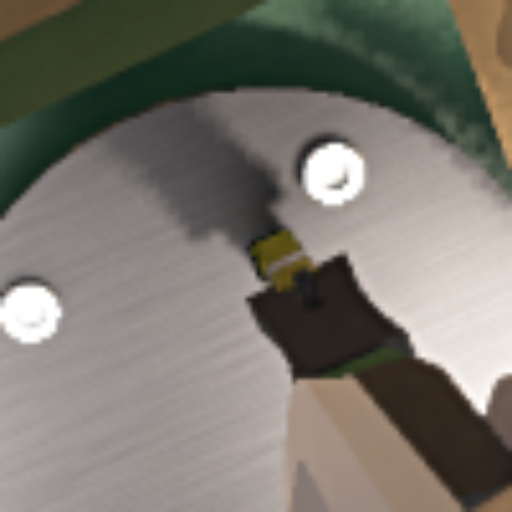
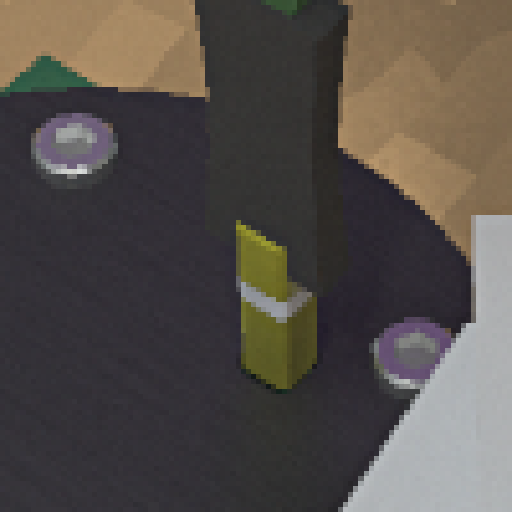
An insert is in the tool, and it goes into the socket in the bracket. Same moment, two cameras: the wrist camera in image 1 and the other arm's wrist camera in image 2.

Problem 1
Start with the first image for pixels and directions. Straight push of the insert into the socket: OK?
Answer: Yes. It's lined up and straight, so slide it straight in.

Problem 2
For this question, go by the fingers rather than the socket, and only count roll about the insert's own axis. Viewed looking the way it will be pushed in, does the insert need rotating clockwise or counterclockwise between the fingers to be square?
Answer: clockwise
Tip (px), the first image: (278, 255)
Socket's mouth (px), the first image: (275, 255)
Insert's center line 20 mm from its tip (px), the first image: (313, 308)
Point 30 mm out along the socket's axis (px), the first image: (330, 339)
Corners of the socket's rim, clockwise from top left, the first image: (243, 244), (289, 223), (307, 267), (261, 287)
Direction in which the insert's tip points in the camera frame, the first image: [-0.01, -0.37, 0.93]
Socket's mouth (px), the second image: (279, 360)
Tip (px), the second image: (281, 361)
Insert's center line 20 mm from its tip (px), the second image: (275, 191)
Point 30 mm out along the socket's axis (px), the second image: (269, 94)
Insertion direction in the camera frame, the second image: [-0.02, 0.60, 0.80]
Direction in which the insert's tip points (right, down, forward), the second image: [-0.02, 0.60, 0.80]
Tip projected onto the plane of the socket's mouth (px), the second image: (281, 362)
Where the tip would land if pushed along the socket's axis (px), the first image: (278, 255)
